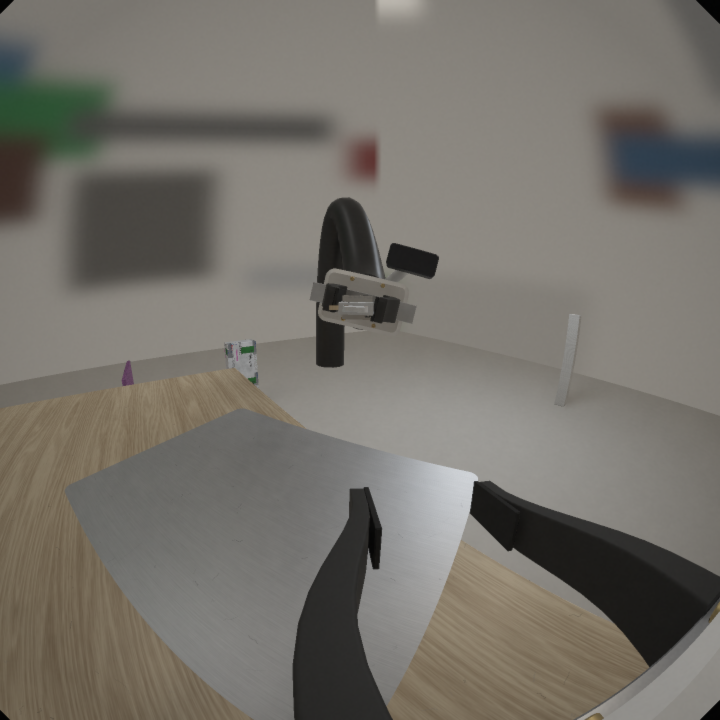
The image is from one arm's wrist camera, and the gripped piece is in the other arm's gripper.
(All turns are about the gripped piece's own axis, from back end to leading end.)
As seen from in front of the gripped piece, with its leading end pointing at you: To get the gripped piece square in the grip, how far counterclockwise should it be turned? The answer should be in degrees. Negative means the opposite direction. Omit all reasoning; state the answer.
-11
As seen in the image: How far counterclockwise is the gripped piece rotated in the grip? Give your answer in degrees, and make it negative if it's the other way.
11
